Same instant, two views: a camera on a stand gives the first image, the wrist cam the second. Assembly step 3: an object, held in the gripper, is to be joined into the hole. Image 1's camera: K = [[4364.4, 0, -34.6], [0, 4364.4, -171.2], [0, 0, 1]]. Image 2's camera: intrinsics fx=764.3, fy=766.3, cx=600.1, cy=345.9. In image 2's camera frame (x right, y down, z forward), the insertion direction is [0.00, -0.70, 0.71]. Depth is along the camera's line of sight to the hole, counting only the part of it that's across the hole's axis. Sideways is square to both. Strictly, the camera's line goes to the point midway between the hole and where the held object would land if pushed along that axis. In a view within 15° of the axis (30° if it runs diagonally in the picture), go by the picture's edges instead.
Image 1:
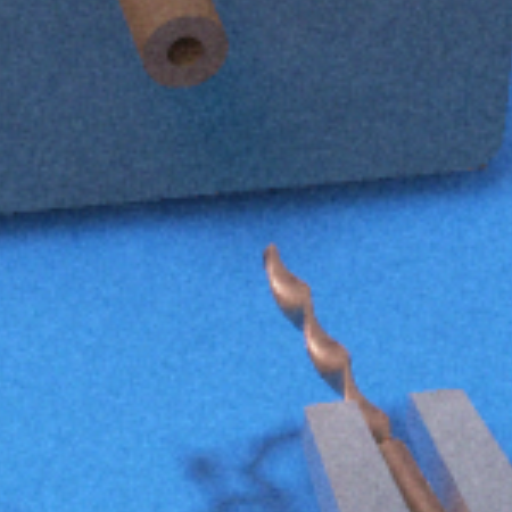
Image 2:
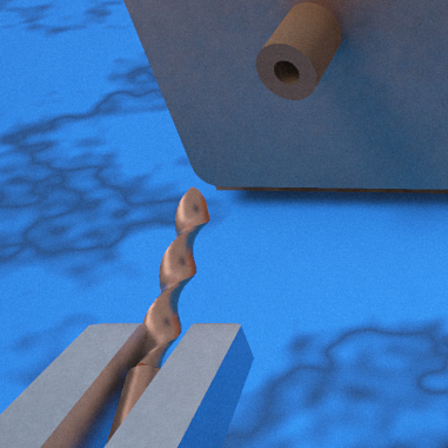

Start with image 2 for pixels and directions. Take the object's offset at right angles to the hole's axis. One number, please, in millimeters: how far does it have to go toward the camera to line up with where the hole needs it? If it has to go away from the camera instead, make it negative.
-1 mm

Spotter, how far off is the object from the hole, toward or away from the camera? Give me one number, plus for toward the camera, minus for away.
+1 mm

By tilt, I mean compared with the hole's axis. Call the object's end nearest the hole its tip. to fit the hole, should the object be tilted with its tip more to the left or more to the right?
right

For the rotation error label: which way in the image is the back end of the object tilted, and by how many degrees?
Right, 10°
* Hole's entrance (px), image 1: (185, 51)
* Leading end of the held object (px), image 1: (270, 257)
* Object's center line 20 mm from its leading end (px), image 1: (338, 371)
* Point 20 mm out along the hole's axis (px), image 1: (222, 145)
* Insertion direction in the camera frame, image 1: [-0.18, -0.53, 0.83]
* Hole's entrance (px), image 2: (286, 72)
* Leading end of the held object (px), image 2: (197, 199)
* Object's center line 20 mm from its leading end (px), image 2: (171, 295)
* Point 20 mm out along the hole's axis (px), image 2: (252, 125)
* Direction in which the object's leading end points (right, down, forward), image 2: [-0.16, -0.75, 0.64]
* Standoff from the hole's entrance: 44 mm
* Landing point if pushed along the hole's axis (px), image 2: (285, 67)
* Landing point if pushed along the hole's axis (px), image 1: (185, 44)

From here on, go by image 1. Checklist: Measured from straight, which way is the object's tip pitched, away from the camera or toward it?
The tip is pitched 8° toward the camera.

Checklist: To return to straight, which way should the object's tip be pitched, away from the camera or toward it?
The tip should be pitched 8° away from the camera.
